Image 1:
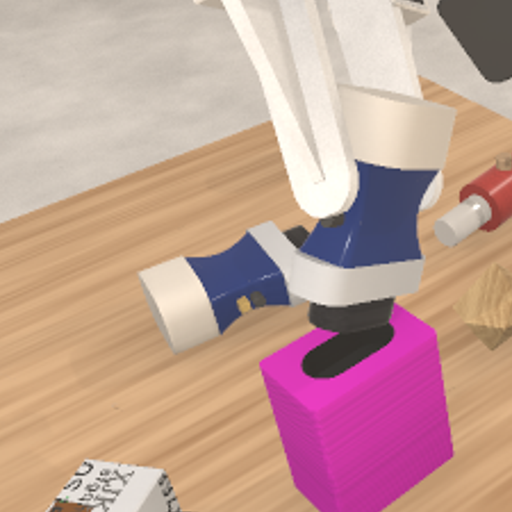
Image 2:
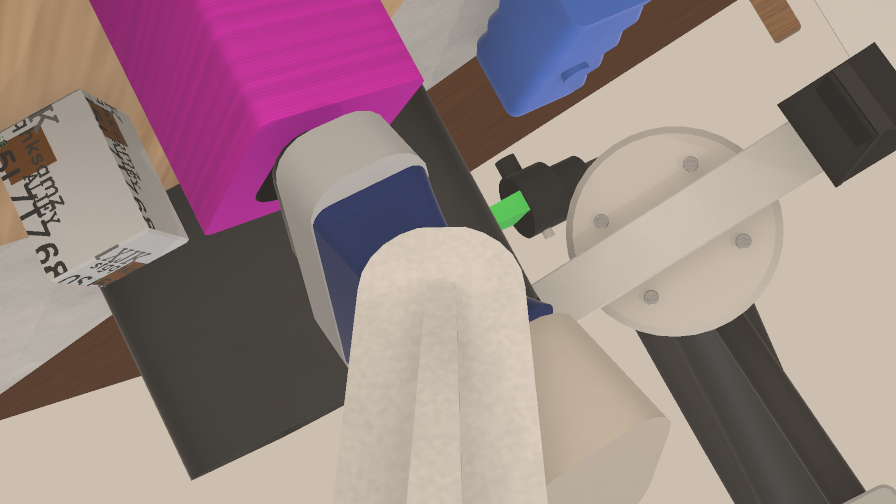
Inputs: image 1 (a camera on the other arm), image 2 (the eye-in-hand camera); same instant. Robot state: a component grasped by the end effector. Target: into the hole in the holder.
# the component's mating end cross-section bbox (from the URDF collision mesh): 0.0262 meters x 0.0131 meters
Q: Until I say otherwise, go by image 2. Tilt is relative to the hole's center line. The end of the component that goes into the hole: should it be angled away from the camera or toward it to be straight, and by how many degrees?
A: Toward the camera, 28°
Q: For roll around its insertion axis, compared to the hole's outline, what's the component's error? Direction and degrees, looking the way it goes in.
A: Counterclockwise 14°
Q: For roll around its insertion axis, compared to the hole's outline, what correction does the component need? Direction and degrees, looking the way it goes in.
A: Clockwise 14°
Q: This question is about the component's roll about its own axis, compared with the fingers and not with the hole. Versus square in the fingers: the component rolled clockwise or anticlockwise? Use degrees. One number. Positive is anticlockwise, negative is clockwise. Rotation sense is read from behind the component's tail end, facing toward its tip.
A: 0
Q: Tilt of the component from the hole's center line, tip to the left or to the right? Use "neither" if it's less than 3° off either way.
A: Left
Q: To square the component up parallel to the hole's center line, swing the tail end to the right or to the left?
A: Left
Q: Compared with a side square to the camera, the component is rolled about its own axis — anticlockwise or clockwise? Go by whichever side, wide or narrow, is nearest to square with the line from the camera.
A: Clockwise
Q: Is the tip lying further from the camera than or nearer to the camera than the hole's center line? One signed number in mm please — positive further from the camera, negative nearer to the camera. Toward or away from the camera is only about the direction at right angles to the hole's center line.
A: -3
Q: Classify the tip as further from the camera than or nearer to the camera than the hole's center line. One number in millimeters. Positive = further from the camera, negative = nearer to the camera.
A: -3
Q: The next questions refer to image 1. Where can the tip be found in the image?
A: x=349, y=320
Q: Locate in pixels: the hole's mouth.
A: x=348, y=347
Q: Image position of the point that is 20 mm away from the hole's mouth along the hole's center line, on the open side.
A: x=335, y=286
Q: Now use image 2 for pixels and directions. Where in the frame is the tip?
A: x=320, y=194
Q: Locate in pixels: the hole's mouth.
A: x=306, y=162
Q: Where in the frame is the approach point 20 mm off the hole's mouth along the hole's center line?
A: x=367, y=280
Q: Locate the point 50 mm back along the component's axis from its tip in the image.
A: x=528, y=458
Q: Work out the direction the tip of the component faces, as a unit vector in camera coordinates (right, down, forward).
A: [-0.55, -0.63, 0.55]
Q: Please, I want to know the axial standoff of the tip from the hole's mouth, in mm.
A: 6 mm
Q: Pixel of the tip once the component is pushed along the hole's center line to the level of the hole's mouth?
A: x=301, y=158
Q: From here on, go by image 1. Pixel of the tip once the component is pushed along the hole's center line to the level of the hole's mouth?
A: x=353, y=338
